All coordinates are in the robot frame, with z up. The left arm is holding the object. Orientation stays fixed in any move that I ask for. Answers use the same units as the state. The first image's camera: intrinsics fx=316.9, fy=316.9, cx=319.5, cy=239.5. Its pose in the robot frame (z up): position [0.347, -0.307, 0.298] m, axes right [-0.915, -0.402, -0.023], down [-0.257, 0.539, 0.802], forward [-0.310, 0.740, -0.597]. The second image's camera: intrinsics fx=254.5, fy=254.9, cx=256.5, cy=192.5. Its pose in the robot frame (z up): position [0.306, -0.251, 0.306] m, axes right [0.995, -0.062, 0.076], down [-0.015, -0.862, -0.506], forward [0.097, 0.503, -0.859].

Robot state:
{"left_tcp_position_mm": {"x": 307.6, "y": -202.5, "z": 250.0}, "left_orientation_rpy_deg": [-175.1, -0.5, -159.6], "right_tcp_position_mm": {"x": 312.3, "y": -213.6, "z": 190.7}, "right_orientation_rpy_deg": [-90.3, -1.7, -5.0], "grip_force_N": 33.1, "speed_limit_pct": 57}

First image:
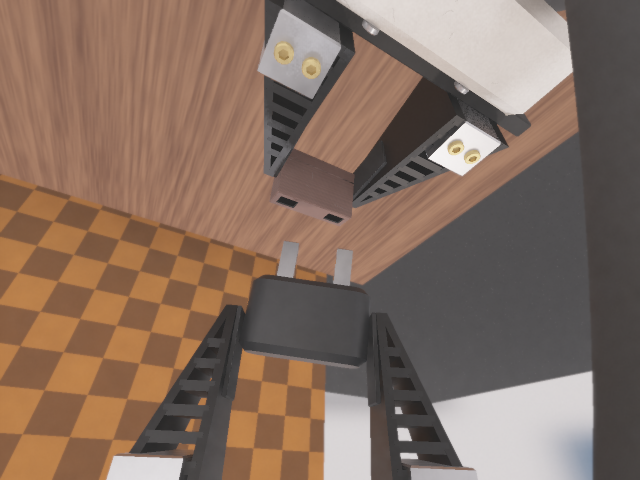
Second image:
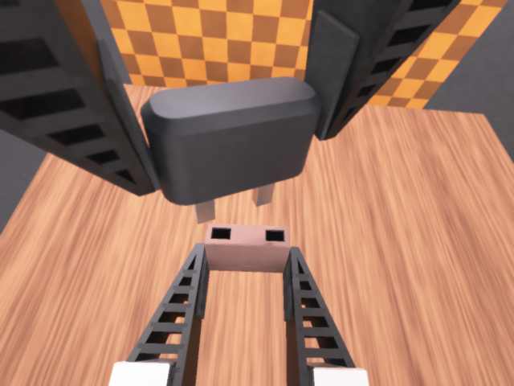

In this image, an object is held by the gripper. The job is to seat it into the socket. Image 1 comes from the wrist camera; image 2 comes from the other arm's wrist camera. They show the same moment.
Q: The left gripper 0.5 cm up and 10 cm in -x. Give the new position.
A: {"x": 207.6, "y": -202.5, "z": 255.0}

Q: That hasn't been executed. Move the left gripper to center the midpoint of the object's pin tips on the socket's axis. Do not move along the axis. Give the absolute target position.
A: {"x": 312.9, "y": -203.3, "z": 250.2}
